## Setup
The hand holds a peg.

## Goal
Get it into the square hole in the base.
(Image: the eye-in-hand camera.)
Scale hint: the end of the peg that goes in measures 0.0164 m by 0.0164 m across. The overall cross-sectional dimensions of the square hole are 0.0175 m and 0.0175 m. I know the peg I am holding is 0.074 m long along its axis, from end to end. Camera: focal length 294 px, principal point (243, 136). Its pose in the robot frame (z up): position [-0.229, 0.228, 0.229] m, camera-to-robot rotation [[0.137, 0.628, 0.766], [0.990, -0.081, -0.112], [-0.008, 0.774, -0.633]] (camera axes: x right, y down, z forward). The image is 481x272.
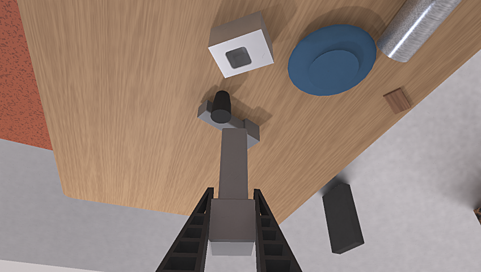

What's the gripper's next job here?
Turn the peg 24 deg counterclockwise, as seen from its back end. Shift the peg 1 mm right and 6 mm toward the camera. Then slide it straight in.

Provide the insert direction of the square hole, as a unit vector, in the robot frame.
[0.00, 0.00, -1.00]

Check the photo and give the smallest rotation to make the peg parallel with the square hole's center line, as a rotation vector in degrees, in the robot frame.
[1, 0, 0]

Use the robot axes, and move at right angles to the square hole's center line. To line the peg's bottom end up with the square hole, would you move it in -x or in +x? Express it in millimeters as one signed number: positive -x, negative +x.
6

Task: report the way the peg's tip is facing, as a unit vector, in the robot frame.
[-0.01, -0.01, -1.00]
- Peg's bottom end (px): (234, 136)
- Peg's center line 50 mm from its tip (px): (232, 205)
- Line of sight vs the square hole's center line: 36 deg
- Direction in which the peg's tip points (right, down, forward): [0.00, -0.78, 0.63]
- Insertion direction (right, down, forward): [0.01, -0.77, 0.63]
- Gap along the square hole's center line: 77 mm
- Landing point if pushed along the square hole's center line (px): (236, 64)
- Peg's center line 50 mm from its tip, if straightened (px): (231, 205)
